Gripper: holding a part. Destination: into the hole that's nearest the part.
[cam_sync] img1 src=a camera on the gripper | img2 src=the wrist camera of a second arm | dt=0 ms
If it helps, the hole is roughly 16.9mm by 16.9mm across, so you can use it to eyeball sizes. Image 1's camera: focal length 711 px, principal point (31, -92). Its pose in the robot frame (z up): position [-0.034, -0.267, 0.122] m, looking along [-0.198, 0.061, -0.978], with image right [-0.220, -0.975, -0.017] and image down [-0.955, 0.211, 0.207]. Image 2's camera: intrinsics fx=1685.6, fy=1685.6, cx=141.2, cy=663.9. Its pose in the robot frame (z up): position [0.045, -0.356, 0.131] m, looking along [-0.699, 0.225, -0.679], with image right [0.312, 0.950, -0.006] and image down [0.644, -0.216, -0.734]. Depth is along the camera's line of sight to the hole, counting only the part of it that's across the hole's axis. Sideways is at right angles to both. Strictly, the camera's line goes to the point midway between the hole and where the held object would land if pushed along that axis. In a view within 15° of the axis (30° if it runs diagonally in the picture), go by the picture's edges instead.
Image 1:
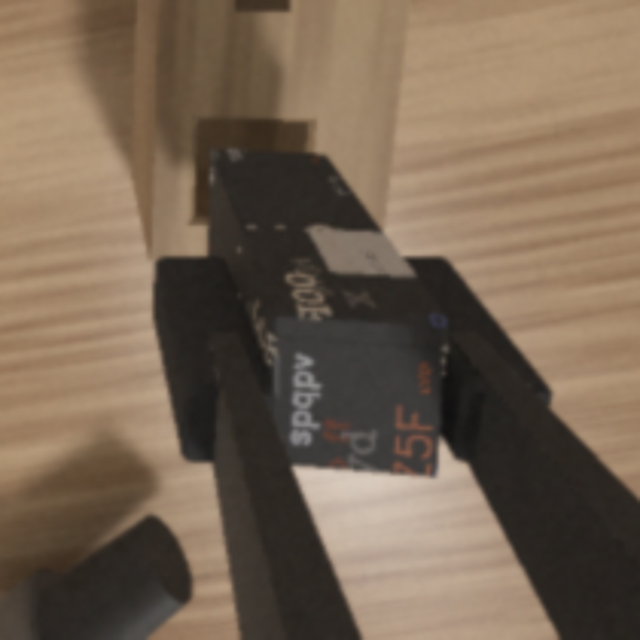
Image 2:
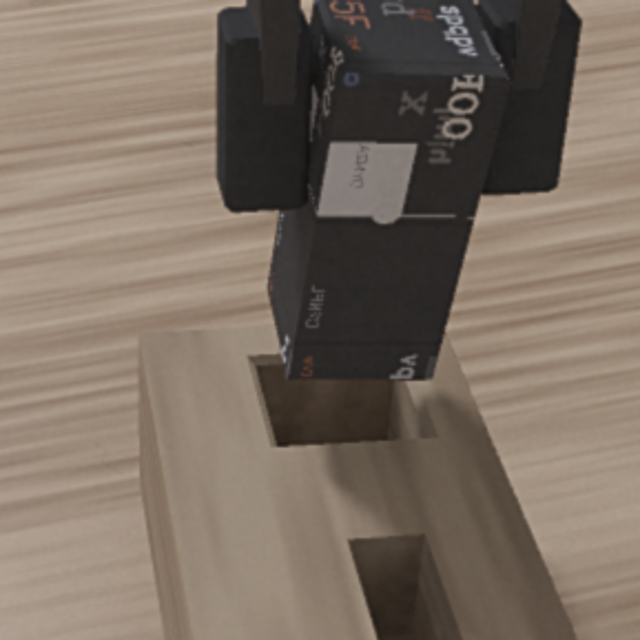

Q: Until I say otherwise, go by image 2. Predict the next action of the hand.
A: Swing the part's rear end 6° left and 5° away from the camera, pivoting on its leading end. Then push it straight in.

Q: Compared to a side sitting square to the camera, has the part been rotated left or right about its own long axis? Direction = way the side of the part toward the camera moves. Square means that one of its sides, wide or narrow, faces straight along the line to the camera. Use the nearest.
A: Right

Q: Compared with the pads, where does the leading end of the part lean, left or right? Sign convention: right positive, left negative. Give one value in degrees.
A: -5

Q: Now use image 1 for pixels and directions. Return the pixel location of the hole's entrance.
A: (251, 172)

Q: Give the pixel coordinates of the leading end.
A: (264, 203)

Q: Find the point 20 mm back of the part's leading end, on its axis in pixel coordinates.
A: (305, 290)

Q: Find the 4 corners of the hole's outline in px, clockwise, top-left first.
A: (198, 121), (311, 122), (302, 221), (193, 220)

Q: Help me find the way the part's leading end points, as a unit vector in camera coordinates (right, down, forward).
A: [0.09, -0.09, 0.99]

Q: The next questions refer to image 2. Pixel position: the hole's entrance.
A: (339, 395)

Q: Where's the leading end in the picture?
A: (346, 336)

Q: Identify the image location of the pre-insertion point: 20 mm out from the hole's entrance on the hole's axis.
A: (353, 236)

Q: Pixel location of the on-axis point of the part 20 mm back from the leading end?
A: (380, 179)

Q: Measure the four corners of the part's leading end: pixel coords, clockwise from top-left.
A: (271, 294), (399, 295), (426, 380), (290, 380)

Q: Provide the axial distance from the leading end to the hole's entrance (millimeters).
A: 7.7

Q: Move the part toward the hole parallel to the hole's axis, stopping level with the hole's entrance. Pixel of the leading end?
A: (341, 394)

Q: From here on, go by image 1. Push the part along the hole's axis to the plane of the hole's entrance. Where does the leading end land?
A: (249, 172)
